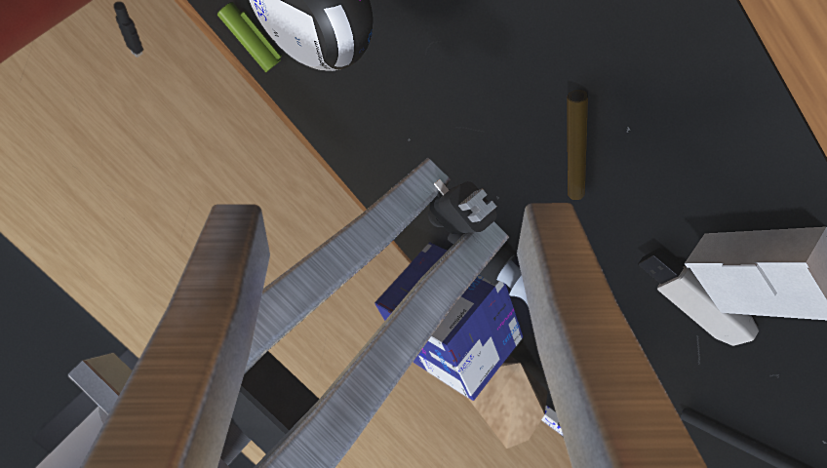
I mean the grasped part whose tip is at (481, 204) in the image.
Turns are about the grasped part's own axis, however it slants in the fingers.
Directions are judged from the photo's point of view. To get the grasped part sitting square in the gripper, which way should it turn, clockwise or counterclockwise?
Counterclockwise
